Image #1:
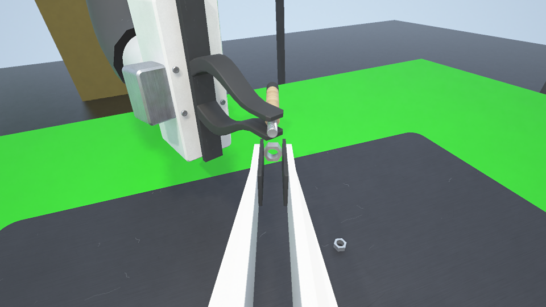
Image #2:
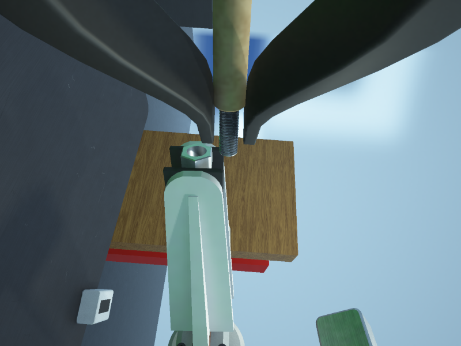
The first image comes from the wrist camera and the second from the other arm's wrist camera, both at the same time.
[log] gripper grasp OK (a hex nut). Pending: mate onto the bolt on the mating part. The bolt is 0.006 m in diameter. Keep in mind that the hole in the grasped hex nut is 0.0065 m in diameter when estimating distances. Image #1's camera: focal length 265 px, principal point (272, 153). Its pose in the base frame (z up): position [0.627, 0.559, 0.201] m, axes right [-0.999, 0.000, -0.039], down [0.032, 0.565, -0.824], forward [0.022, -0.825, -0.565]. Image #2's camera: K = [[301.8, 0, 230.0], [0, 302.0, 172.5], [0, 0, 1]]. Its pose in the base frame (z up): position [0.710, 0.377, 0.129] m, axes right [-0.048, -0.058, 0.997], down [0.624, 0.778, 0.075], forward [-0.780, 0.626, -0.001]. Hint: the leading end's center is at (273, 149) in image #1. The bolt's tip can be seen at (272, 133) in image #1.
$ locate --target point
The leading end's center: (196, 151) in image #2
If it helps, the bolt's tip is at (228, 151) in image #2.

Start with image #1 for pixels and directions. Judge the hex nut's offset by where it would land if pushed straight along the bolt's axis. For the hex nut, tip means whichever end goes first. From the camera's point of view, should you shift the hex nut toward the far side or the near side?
The near side

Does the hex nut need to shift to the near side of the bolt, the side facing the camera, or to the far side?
near

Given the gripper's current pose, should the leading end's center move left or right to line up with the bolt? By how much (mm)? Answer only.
Left, 0.5 mm
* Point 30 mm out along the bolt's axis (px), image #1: (272, 164)
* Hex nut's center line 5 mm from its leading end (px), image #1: (272, 154)
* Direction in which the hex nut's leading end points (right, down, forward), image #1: [0.05, -0.52, 0.85]
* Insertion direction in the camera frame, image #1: [0.00, -0.54, 0.84]
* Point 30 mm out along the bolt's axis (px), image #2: (226, 216)
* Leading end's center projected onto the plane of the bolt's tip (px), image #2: (196, 150)
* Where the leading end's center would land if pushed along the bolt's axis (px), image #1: (273, 149)
